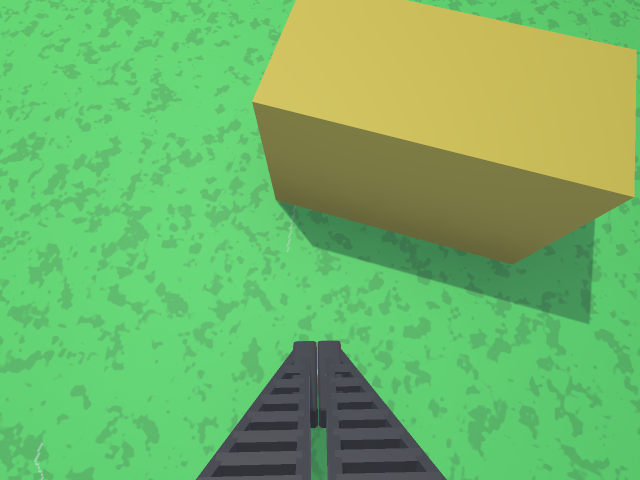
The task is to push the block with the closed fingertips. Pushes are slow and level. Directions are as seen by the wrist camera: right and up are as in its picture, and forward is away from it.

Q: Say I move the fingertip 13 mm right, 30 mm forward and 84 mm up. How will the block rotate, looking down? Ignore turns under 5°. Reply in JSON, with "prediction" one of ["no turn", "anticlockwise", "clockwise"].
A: {"prediction": "clockwise"}

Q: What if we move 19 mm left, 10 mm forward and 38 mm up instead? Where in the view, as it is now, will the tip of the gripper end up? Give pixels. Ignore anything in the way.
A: (264, 231)

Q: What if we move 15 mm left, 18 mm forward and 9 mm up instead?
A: (278, 310)

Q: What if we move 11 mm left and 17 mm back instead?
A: (277, 367)

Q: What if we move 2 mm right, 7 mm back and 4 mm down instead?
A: (323, 369)
